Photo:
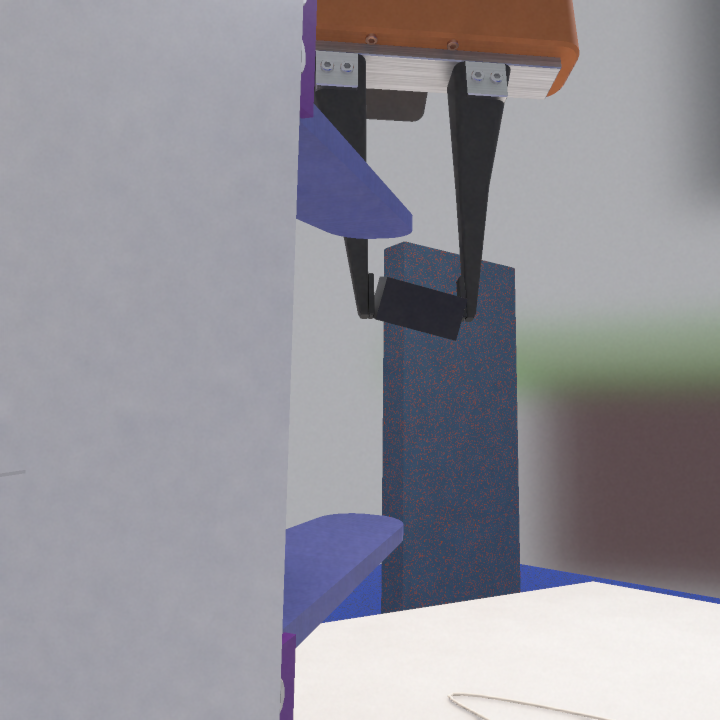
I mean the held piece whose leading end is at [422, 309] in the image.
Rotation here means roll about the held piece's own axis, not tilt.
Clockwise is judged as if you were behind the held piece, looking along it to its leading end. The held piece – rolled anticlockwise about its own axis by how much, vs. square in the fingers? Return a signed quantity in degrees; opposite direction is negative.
+13
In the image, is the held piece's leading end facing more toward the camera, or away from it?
Toward
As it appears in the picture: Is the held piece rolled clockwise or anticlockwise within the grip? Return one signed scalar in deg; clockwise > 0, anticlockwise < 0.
+13
